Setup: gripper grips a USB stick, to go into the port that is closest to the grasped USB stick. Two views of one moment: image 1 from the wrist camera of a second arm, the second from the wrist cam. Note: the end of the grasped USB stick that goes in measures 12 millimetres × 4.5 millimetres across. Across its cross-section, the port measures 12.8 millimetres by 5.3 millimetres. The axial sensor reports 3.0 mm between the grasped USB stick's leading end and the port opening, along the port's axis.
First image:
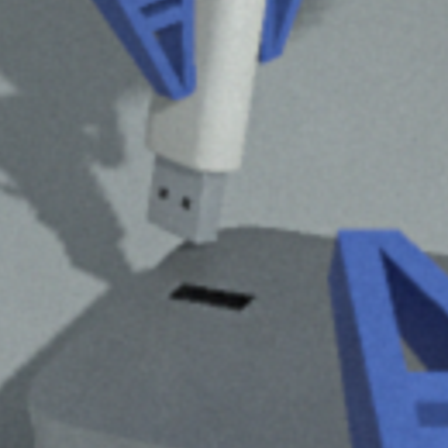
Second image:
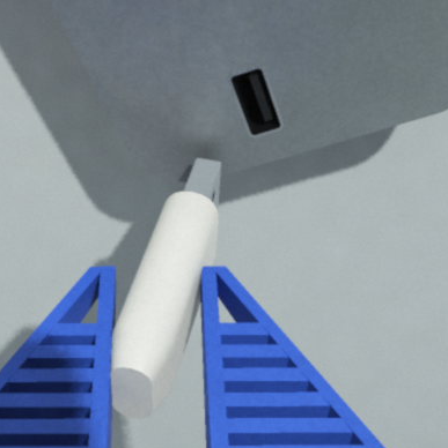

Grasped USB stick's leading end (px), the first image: [180, 231]
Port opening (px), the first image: [211, 297]
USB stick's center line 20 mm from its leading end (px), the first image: [198, 107]
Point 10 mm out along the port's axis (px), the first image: [207, 237]
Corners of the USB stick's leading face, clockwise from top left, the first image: [144, 221], [166, 218], [217, 241], [195, 244]
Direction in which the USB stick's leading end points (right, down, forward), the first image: [-0.10, 0.93, 0.35]
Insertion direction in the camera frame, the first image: [0.13, 0.87, 0.48]
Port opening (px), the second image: [256, 102]
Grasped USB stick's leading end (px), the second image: [207, 185]
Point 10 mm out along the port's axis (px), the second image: [261, 140]
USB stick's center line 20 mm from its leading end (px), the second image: [179, 261]
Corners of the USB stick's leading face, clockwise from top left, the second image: [196, 156], [221, 161], [218, 212], [194, 208]
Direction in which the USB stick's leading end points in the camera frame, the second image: [0.26, -0.72, 0.65]
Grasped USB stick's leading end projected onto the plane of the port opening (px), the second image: [206, 174]
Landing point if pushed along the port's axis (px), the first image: [182, 249]

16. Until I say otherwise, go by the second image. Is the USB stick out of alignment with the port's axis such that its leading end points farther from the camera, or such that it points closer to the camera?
Farther

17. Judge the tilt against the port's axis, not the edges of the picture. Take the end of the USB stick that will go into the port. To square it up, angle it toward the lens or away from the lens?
Toward the lens

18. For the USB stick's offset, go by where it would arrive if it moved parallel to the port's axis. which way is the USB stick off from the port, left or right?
left

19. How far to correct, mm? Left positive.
-9.7 mm

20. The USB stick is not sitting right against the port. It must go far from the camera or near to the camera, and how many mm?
Near to the camera, by 14.4 mm.

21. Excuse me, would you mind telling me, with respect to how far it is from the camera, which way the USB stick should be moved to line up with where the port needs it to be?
Nearer the camera

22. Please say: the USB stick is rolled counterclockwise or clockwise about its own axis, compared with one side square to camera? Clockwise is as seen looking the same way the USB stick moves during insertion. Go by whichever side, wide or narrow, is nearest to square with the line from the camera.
Counterclockwise

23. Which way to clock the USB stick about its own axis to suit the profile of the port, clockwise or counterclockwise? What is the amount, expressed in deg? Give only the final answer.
21° counterclockwise

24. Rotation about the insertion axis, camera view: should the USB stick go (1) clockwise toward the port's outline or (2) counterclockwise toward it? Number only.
2

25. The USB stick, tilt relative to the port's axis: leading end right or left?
Right

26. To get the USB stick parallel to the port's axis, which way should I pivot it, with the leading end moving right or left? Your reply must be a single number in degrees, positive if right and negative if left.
-15

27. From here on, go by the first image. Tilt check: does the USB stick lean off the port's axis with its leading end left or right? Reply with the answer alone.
Left

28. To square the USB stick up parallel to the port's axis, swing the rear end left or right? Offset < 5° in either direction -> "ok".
Left

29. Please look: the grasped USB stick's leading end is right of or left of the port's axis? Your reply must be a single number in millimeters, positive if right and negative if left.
-3.9

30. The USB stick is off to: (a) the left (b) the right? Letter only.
a
